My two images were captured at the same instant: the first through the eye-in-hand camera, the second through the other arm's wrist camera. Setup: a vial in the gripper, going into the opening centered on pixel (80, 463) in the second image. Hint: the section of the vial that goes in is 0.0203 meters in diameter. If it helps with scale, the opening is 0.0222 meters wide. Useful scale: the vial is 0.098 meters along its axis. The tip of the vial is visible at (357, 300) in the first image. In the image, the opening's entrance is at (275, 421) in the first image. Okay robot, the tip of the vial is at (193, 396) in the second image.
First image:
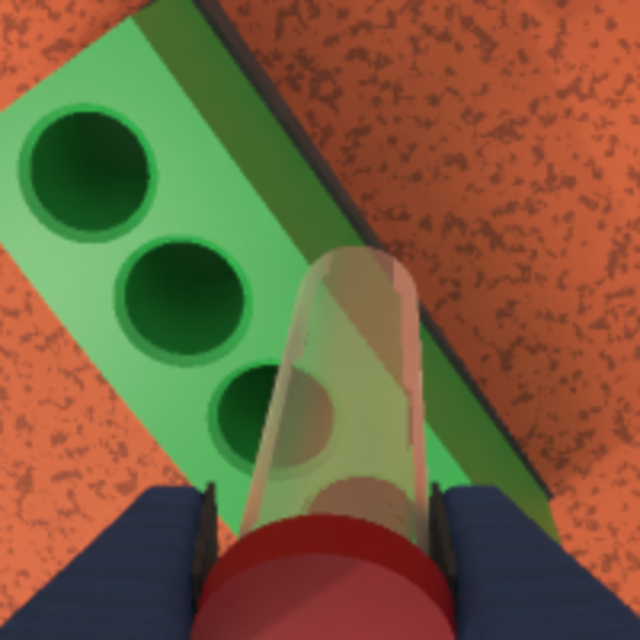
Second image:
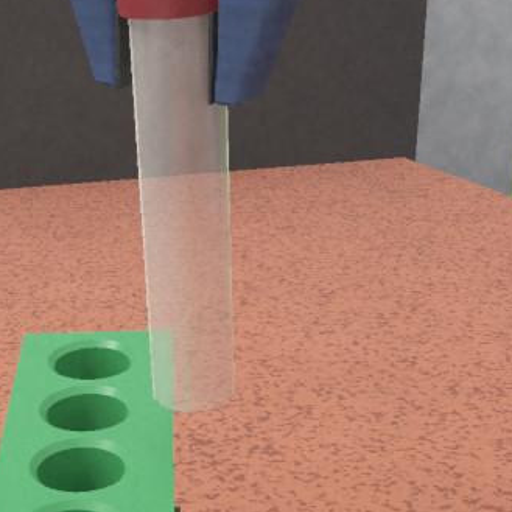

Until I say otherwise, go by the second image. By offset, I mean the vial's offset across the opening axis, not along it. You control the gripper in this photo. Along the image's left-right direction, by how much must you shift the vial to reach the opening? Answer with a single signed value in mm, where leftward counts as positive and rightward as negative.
+29 mm
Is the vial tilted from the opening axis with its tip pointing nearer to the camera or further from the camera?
nearer
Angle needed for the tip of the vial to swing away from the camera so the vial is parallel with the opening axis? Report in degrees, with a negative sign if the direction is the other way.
2
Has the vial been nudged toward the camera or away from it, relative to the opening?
Away from it
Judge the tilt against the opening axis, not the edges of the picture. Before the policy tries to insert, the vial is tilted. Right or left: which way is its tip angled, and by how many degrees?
Right, 2 degrees
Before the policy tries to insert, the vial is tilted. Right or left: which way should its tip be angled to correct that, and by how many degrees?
Left, 2 degrees
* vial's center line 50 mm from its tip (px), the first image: (345, 433)
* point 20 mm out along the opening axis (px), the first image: (269, 472)
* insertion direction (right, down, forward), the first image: [0.00, -0.21, 0.98]
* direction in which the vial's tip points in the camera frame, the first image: [0.04, -0.21, 0.98]
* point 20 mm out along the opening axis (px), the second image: (75, 392)
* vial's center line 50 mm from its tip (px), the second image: (184, 200)
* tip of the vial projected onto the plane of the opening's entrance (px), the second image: (194, 432)
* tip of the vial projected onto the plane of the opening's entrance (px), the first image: (356, 281)
